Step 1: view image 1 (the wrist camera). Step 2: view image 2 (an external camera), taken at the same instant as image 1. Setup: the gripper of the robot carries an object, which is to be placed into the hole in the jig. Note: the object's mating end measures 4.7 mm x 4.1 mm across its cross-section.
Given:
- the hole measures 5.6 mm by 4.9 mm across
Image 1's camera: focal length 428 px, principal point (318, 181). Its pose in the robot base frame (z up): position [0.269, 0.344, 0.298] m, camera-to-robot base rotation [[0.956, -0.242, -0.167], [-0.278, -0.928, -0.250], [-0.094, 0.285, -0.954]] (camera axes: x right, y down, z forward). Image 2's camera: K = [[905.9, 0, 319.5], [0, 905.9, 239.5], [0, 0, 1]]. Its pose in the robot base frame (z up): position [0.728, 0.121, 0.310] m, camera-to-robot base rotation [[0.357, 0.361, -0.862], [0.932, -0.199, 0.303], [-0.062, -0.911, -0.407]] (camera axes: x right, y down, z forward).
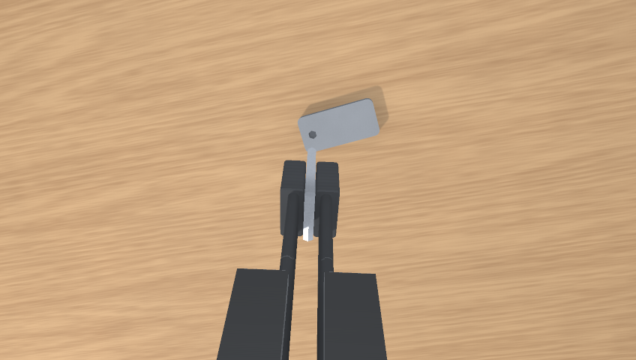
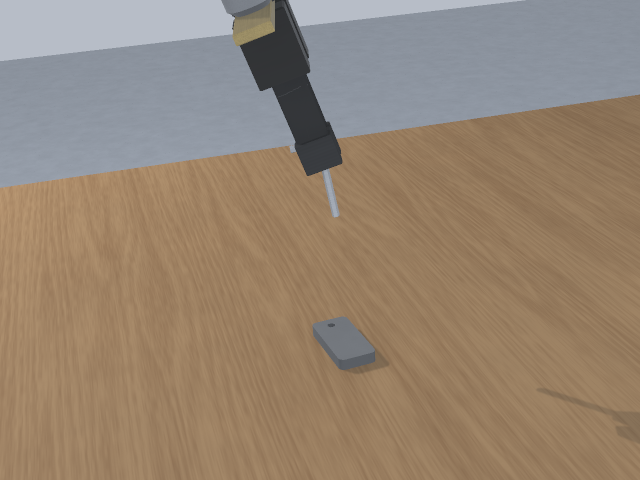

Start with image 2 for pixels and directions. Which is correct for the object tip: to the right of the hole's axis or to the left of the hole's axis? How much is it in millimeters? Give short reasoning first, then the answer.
Leading end at (336, 215), hole at (331, 325)
Gap along the axis ≈ 82.9 mm
Pushed straight in, it lands at (342, 330)
Its miss has a component of 11.2 px right
Scale that way ≈ 1.49 px/mm
Offset = 11.2 / 1.49 = 7.5 mm
So: 7.5 mm right
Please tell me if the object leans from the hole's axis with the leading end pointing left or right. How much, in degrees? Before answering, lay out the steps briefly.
Leading end at (336, 215)
30 mm back along its center line: (326, 173)
If it were straight, that would be at (333, 171)
The difference has a component of 7.3 px left
At about 1.62 px/mm, that's 7.3 / 1.62 = 4.5 mm
Its tail end leans asin(4.5 / 30) = 9° that way, so its leading end points right
So: 9° right
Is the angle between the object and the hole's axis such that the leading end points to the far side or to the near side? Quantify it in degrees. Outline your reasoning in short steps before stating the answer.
If it were straight, the object would be seen about 67° from end-on
It's seen about 62° from end-on
Its tail end leans 67 - 62 = 5° to the near side, so its leading end points to the far side
So: 5° to the far side
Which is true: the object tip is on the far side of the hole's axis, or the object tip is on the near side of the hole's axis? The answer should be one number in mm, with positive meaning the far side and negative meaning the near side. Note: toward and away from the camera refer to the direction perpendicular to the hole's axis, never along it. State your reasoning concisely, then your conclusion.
Image 2: leading end at (336, 215), hole at (331, 325)
Image 1: leading end at (311, 151), hole at (312, 134)
Let g be the gap along the axis, d the offset away from image 2's camera, and s the offset to the right in image 2
s ≈ 7.5 mm
In image 2 it looks 68.2 mm out along the axis: 0.87 g + 0.49 d = 68.2
In image 1 it looks 3.9 mm across the axis (right is positive): -0.89 d - 0.45 s = 3.9
Solving: g = 83.0 mm, d = -8.2 mm
So: -8.2
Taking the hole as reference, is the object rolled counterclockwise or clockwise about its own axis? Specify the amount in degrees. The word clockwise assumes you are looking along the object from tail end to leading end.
Can't tell exactly from this view: somewhere between 30° clockwise and 5° counterclockwise. I'd look again from closer, or from another side.
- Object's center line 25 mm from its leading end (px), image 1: (310, 172)
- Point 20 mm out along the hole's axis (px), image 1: (309, 140)
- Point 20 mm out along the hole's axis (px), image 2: (329, 298)
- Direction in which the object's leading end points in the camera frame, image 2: [0.21, 0.84, 0.49]
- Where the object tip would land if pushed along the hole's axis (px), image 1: (325, 124)
